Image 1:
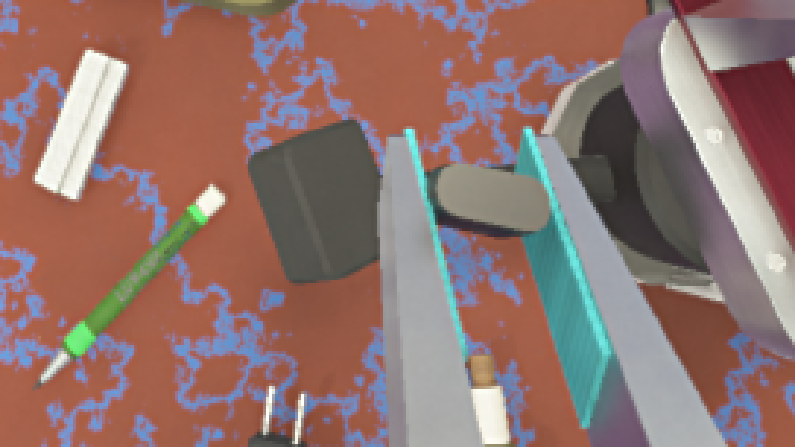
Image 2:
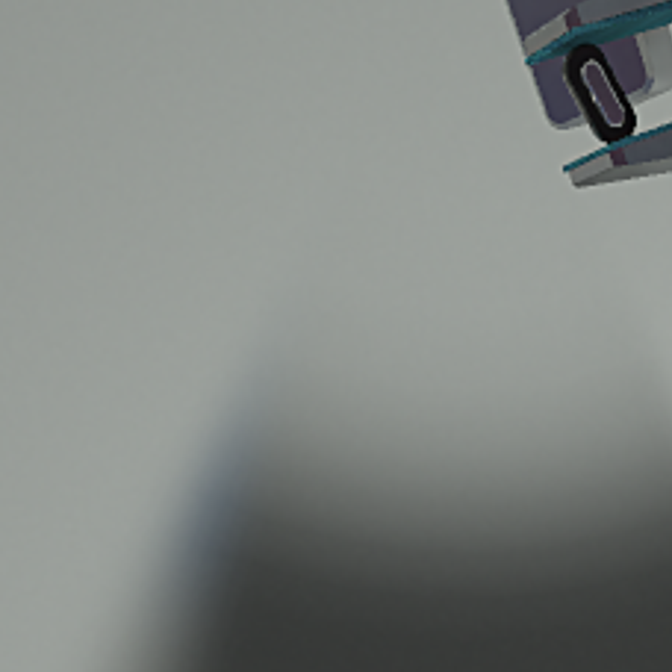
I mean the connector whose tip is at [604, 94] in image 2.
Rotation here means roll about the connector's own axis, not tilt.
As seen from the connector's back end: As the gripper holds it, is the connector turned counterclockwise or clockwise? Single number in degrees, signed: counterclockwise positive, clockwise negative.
-12
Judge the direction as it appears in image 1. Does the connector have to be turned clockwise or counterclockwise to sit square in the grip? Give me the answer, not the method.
counterclockwise
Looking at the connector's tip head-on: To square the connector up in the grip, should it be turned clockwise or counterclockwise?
clockwise
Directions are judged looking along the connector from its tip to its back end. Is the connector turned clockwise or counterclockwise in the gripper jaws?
counterclockwise
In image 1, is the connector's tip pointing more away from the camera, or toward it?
away
